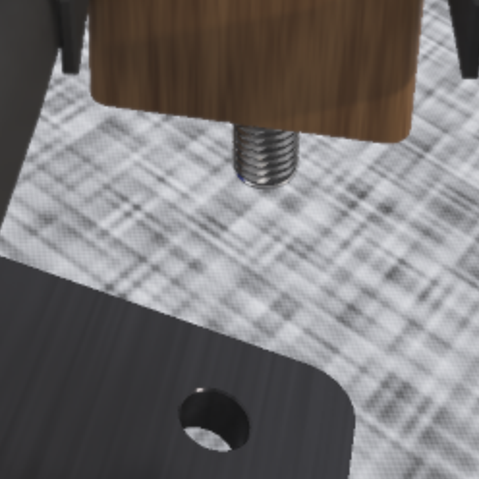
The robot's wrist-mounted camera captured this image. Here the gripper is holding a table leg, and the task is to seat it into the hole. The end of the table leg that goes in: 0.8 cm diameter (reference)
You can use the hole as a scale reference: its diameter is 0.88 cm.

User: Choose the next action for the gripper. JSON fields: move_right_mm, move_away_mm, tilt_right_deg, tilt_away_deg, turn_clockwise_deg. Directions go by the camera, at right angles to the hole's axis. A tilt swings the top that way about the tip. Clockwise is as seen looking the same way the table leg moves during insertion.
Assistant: {"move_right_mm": 4.8, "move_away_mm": -10.8, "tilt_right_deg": 13, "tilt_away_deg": 11, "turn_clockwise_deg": 0}
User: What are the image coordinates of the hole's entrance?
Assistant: (215, 418)
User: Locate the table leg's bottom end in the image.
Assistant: (265, 166)
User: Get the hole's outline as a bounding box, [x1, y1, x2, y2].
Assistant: [180, 389, 250, 449]
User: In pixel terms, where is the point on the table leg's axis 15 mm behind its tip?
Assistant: (267, 73)
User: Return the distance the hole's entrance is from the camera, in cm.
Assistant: 18.5 cm
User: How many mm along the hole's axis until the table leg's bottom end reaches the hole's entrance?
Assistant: 29.3 mm
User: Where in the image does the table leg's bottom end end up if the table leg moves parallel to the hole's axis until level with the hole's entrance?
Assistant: (201, 342)
